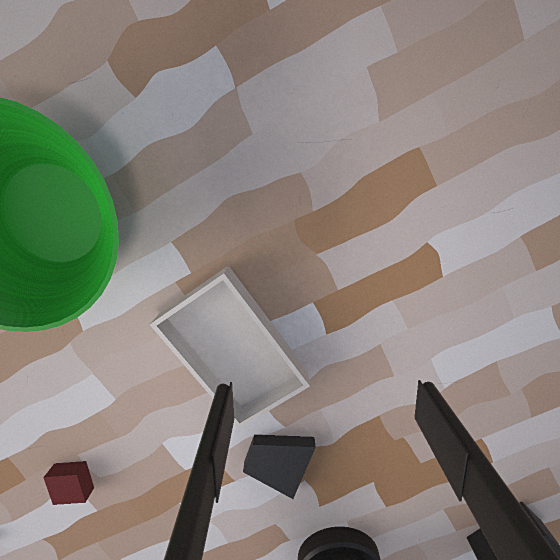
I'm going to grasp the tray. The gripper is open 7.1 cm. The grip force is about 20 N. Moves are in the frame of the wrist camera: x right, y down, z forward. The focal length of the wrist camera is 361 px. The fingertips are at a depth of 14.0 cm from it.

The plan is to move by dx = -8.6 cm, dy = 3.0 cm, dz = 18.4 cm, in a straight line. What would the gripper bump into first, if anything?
Nothing

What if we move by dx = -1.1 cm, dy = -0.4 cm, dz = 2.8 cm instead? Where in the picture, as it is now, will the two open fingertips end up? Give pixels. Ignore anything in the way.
[217, 372] and [369, 370]

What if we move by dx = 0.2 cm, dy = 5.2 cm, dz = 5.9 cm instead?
[250, 459] and [379, 458]

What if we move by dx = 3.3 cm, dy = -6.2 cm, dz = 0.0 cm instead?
[317, 241] and [500, 238]

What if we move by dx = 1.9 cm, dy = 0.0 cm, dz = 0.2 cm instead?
[282, 398] and [462, 397]

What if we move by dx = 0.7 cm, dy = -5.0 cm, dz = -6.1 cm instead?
[228, 267] and [553, 263]

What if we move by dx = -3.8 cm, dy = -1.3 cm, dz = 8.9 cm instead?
[191, 334] and [303, 333]

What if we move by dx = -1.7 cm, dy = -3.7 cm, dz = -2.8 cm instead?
[166, 313] and [395, 310]

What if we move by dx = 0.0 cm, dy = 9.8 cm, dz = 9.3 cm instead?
[251, 503] and [361, 502]
